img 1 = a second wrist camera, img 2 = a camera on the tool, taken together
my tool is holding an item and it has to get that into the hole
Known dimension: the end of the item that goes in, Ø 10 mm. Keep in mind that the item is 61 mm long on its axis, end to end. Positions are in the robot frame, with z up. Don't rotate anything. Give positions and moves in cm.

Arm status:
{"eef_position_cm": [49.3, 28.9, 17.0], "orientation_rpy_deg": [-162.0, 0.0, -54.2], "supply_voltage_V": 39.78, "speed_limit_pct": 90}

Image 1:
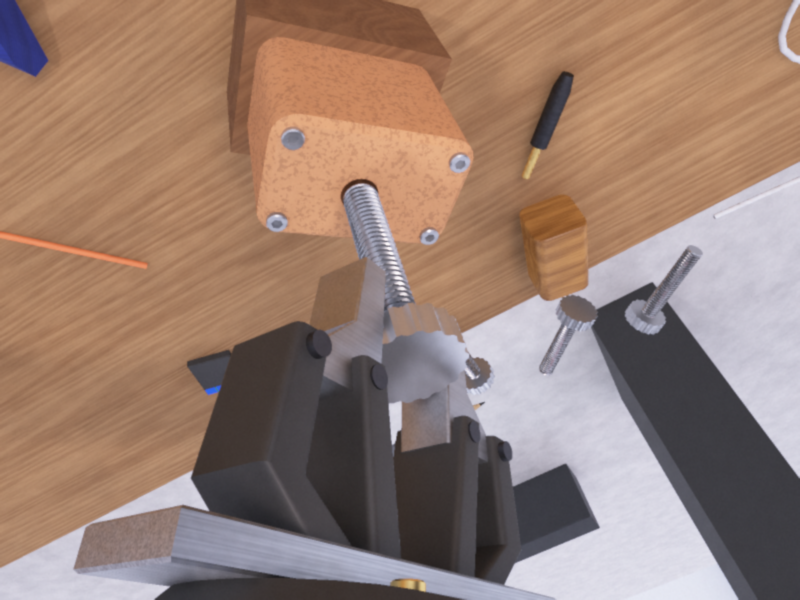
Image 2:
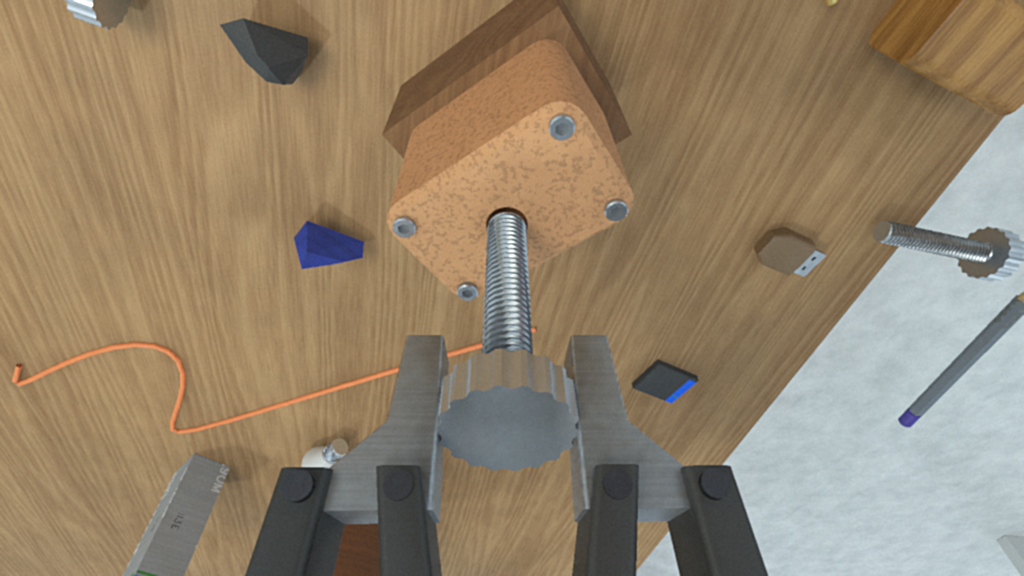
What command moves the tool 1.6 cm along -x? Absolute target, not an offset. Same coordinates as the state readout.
[47.7, 28.9, 17.0]
